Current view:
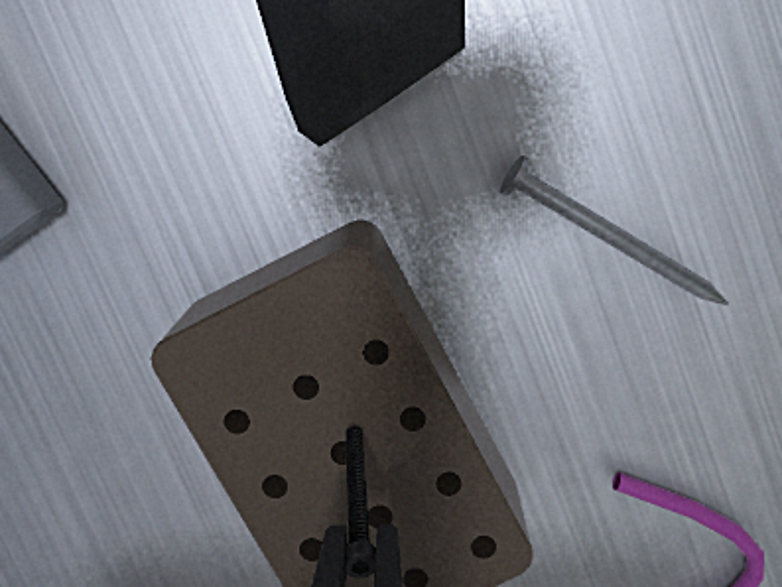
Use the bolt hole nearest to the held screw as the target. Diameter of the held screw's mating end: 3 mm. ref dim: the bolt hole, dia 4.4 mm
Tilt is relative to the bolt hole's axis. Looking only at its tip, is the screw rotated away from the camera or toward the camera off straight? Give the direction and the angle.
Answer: Toward the camera, 11.4°

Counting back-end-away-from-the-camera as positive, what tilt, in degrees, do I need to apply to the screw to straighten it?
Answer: -11.4 degrees

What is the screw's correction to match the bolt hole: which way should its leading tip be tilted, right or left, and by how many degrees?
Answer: Right, 7.8 degrees

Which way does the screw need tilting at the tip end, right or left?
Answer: Right

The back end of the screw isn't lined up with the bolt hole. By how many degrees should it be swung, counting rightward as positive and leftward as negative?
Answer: -7.8°

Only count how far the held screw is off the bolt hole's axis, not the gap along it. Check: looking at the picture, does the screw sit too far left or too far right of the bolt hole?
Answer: Too far right

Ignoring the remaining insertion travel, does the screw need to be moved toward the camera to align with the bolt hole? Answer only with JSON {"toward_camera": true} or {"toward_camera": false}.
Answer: {"toward_camera": false}

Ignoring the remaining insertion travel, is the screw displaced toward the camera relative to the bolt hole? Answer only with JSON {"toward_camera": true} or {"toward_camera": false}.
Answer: {"toward_camera": true}

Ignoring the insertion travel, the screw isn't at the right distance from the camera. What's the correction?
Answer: Move it farther from the camera.
